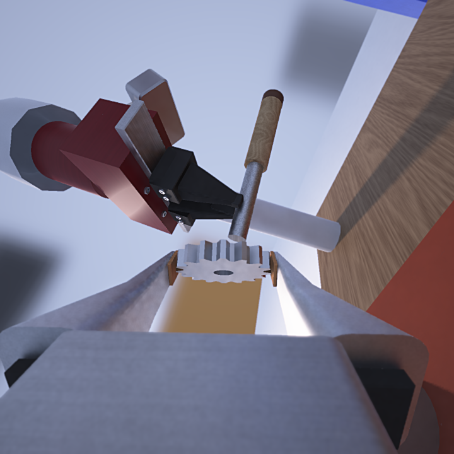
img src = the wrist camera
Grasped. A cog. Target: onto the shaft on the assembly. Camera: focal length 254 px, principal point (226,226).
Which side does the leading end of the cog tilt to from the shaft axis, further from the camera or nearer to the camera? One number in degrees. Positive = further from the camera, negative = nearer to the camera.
3.3
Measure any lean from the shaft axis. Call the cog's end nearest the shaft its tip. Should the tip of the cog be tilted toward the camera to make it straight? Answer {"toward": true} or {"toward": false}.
{"toward": true}
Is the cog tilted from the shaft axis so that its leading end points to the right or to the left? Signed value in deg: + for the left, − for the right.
13.1
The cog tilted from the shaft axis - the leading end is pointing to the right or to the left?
Left
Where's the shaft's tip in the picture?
(236,238)
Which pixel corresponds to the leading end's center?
(223,256)
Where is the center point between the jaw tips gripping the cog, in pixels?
(224,260)
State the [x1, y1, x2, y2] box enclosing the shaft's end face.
[227, 234, 245, 242]
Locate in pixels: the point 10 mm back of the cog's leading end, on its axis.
(223,271)
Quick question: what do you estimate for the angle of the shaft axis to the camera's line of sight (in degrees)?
70.4
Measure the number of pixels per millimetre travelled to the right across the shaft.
1.5
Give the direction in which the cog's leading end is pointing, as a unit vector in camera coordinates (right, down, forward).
[0.02, -0.91, 0.42]
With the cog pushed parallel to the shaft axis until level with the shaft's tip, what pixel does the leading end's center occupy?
(229,237)
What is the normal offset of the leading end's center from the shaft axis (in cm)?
0.52
